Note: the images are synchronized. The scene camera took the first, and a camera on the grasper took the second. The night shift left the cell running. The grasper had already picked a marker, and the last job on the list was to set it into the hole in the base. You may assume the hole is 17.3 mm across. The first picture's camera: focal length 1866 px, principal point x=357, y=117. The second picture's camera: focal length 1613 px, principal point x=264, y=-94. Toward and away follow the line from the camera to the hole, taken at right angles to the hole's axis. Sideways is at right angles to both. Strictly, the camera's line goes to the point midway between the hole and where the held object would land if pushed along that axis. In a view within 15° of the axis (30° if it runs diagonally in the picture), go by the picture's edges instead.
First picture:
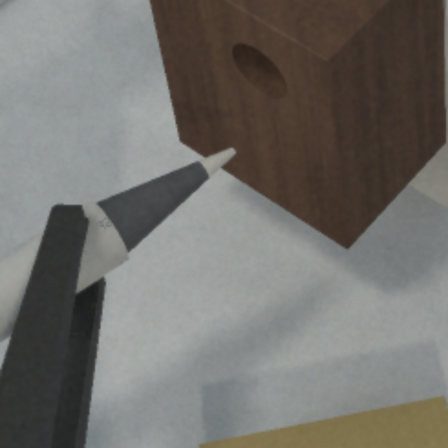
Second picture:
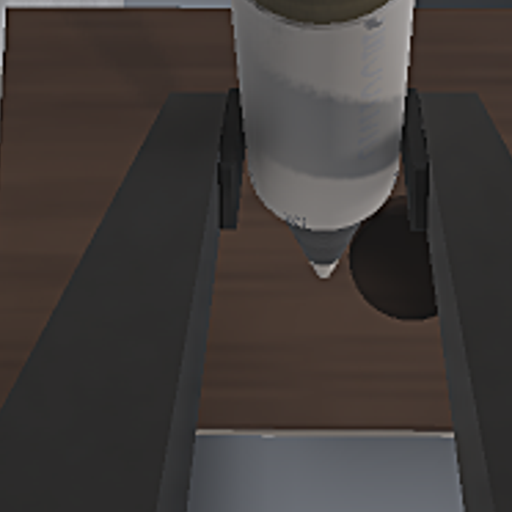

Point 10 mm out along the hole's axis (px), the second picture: x=415, y=249
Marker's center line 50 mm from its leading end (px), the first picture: x=57, y=262
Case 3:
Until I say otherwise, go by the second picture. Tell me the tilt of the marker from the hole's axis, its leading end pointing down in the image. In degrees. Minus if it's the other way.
14
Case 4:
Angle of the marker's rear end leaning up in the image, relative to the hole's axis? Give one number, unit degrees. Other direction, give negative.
14
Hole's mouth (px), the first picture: x=259, y=71
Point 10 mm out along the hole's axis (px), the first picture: x=232, y=97
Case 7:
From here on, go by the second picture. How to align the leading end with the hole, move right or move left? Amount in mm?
Right, 12.3 mm
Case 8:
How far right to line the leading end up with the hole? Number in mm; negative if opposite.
12.3
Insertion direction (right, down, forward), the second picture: [0.03, 0.31, 0.95]
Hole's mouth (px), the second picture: x=410, y=257
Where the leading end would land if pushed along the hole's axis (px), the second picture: x=322, y=282
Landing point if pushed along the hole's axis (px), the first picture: x=275, y=108
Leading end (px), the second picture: x=323, y=271
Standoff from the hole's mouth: 15.6 mm
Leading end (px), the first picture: x=233, y=150
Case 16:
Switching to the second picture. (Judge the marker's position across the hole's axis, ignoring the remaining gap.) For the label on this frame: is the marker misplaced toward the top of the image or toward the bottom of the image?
Bottom
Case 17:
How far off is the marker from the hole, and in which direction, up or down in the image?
3.4 mm down
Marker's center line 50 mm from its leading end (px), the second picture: x=322, y=102
